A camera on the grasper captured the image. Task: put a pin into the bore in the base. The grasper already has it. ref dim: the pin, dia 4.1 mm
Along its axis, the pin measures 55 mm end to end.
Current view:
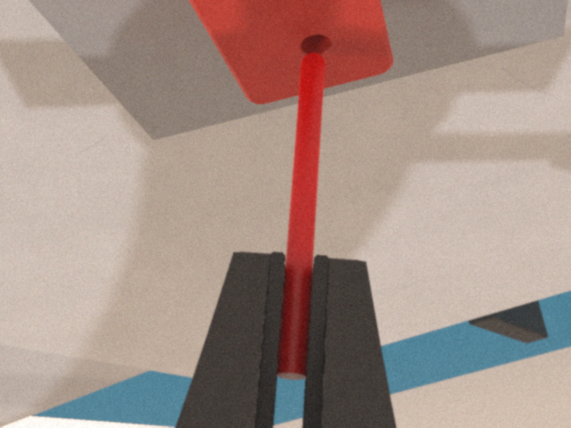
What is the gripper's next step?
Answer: Swing the pin's tail end 10 deg to the right, pivoting on its tip. Shift the pin 1 mm to the right. Then slide it straight in.

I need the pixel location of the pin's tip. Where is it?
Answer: [313, 55]

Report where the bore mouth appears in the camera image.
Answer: [315, 45]

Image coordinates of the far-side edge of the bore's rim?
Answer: [317, 55]

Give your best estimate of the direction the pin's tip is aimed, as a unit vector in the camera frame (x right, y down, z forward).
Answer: [0.07, -0.90, 0.43]

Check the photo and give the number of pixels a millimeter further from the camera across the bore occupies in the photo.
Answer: 3.9

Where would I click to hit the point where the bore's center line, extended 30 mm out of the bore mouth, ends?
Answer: [338, 199]

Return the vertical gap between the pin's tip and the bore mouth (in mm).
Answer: 2 mm

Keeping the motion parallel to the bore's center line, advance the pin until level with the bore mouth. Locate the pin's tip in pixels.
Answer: [312, 46]

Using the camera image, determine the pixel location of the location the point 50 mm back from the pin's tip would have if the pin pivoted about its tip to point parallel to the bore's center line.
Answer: [355, 340]
